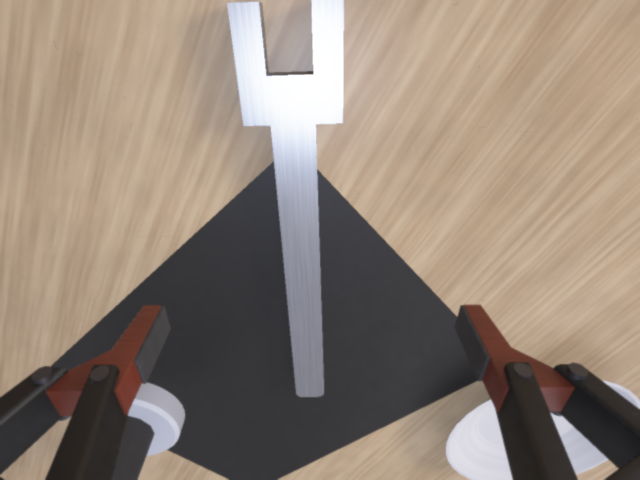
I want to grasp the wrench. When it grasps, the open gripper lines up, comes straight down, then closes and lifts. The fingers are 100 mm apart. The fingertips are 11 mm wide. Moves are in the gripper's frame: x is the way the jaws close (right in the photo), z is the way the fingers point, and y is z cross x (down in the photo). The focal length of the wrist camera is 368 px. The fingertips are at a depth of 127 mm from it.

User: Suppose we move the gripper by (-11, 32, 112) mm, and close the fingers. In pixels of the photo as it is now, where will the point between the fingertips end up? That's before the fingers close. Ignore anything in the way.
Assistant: (296, 231)

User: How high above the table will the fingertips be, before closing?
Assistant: 5 mm

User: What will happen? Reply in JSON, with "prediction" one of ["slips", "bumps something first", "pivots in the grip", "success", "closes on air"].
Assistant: {"prediction": "success"}

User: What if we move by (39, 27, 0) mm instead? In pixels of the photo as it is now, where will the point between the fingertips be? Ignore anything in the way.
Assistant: (413, 368)

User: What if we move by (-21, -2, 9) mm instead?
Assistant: (256, 295)
